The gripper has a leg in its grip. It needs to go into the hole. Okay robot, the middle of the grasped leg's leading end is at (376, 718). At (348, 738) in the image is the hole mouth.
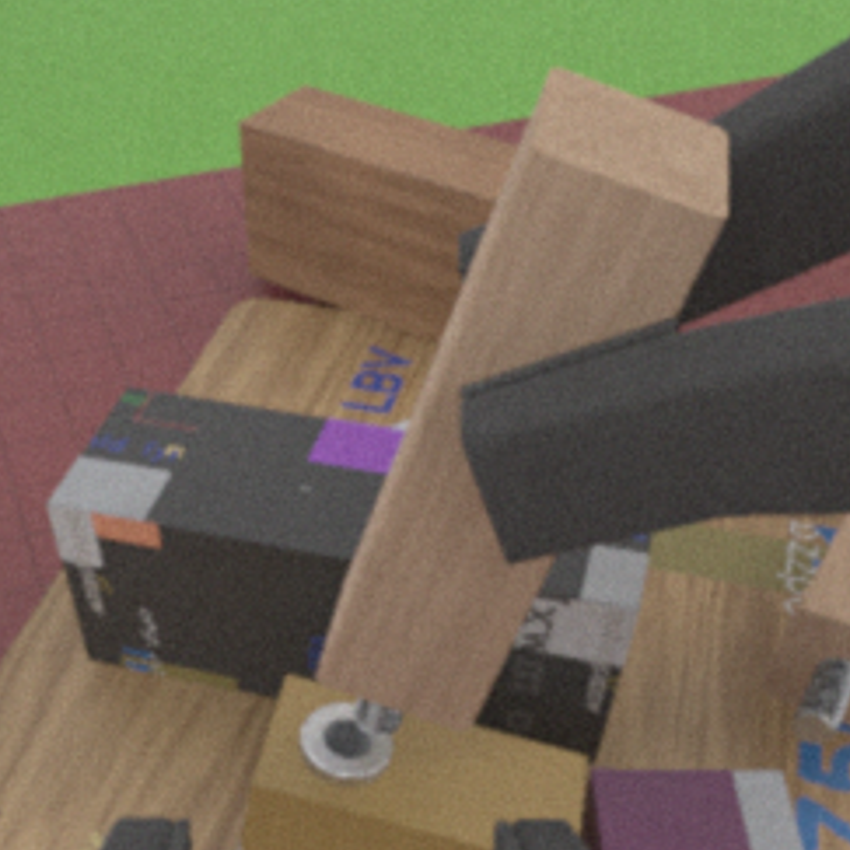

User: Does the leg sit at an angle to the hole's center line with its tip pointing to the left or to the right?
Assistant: Left

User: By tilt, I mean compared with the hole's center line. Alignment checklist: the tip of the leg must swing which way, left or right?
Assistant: right

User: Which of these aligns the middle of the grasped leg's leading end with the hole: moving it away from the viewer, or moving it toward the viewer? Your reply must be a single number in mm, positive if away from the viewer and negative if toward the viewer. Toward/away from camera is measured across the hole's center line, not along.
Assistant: -4

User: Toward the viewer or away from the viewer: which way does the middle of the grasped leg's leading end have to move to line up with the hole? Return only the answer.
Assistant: Toward

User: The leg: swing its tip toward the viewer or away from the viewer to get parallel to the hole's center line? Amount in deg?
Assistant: 0 degrees

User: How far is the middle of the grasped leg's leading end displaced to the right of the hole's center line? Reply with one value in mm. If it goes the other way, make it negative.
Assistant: +4

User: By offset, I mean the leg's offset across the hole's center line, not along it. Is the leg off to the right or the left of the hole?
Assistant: It's off to the right.
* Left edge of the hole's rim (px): (323, 730)
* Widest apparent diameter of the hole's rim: 52 px
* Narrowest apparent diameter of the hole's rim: 40 px
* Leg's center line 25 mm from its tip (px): (412, 636)
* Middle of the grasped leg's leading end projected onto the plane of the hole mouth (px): (372, 731)
